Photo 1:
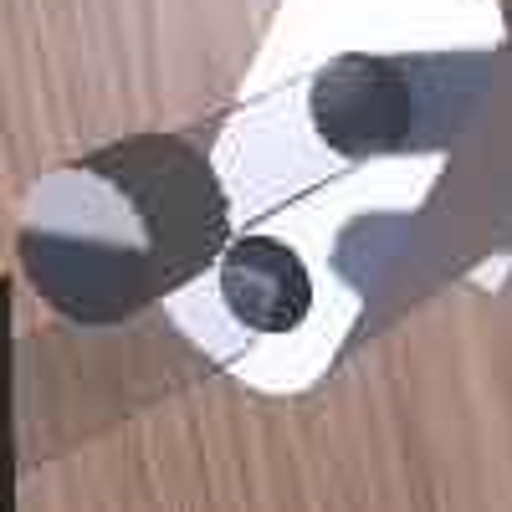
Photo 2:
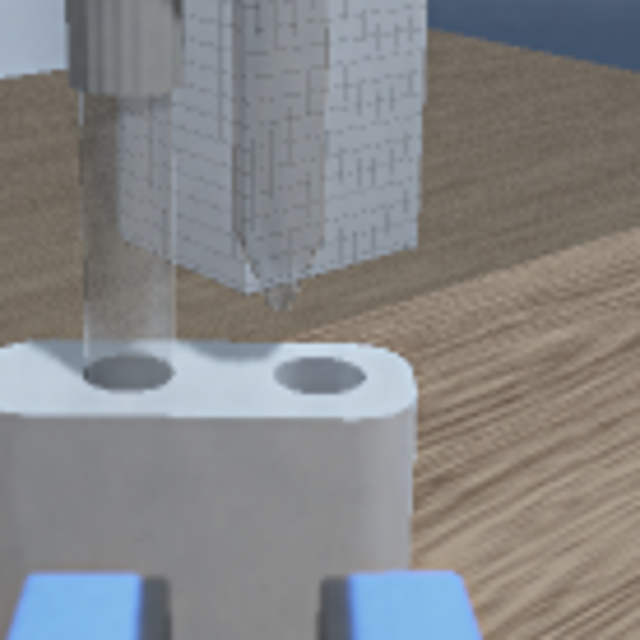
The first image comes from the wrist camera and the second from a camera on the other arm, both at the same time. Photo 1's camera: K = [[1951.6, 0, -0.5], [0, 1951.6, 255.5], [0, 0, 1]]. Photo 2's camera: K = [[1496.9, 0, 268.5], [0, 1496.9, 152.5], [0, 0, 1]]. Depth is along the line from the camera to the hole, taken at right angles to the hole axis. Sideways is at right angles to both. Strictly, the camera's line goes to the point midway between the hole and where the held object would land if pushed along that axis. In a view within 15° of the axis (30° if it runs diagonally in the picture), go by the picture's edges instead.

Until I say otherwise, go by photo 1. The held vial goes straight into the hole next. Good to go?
Not yet. Tilt the held vial's back end 3° toward the bottom of the picture, pivoting on its tip. Shift the held vial 6.8 mm further from the camera. Then push it straight in.
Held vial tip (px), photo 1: (264, 286)
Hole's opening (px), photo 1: (264, 284)
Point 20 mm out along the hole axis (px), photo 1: (183, 333)
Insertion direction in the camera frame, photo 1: [0.60, -0.29, 0.75]
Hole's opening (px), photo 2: (319, 375)
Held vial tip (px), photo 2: (280, 306)
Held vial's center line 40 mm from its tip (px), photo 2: (279, 48)
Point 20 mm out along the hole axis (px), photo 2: (322, 249)
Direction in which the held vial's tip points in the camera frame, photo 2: [0.00, 0.95, 0.31]
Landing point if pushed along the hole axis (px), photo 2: (279, 366)
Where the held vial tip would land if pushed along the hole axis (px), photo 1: (302, 262)
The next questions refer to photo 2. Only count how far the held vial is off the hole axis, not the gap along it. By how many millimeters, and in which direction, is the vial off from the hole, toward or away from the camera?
2.9 mm away from the camera
